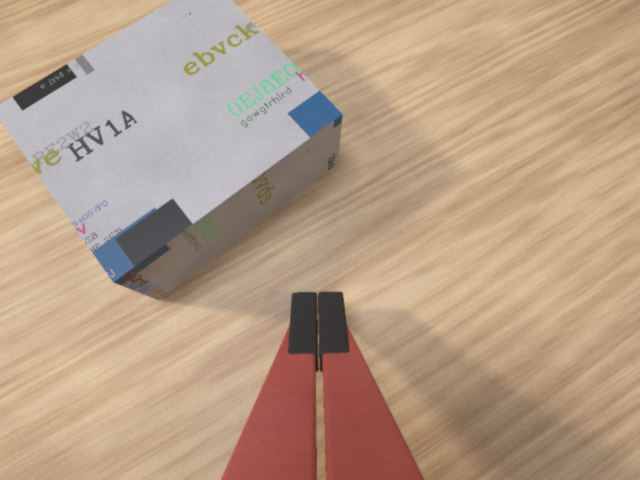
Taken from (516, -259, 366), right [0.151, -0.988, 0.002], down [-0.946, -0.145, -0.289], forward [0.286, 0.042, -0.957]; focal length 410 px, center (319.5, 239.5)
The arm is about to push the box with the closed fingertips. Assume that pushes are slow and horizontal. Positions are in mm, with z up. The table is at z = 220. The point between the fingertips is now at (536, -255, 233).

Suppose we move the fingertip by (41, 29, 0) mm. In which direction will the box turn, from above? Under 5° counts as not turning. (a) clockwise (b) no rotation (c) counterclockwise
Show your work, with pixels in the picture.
The push goes from (317, 300) to (255, 173).
In the picture, it goes mostly up.
The center of mass is at (183, 139). Projected to the push's height, it's at (187, 144).
The push's line passes right of the center of mass.
Pushing up, right of the center of mass, turns it counterclockwise.
Answer: c

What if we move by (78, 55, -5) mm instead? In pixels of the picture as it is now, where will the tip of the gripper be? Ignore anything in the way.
(209, 87)

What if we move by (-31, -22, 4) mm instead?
(377, 415)

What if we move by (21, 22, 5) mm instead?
(260, 224)

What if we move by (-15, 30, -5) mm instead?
(220, 335)

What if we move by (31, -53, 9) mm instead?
(497, 224)
